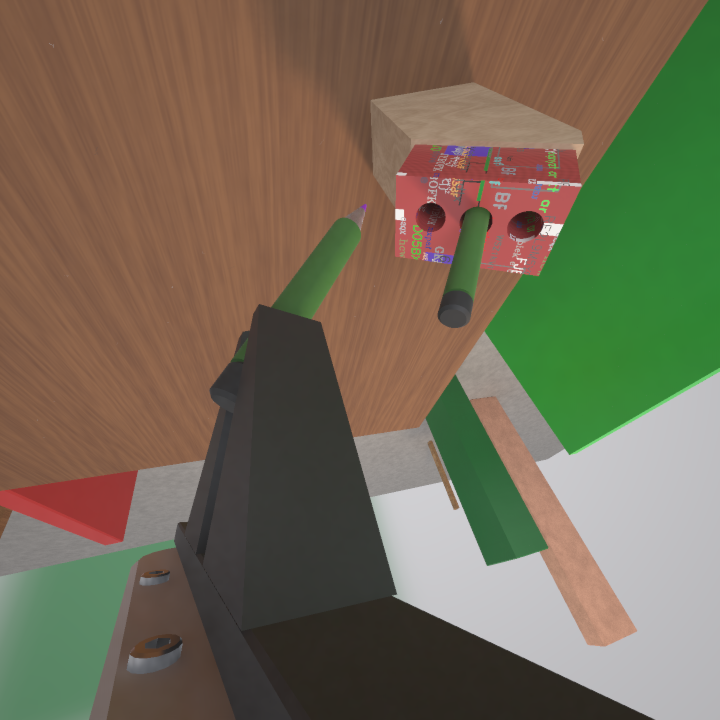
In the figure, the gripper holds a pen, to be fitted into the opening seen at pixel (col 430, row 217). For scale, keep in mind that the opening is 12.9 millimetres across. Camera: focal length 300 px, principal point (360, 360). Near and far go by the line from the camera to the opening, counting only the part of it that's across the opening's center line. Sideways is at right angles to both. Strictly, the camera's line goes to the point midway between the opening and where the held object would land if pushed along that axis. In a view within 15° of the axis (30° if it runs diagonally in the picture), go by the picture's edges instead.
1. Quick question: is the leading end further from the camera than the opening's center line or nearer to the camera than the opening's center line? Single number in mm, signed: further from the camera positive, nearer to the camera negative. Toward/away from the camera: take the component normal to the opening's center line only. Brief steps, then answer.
Leading end at (365, 205), opening at (430, 217)
Gap along the axis ≈ 24.4 mm
Pushed straight in, it lands at (384, 176)
Its miss has a component of 12.8 px nearer to the camera
Scale that way ≈ 2.43 px/mm
Offset = 12.8 / 2.43 = 5.3 mm
Final answer: -5.3
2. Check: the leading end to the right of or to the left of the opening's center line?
Left
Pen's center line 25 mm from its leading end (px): (339, 243)
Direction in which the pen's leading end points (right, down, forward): [0.34, -0.76, 0.55]
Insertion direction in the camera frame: [0.33, -0.77, 0.55]
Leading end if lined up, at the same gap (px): (417, 250)
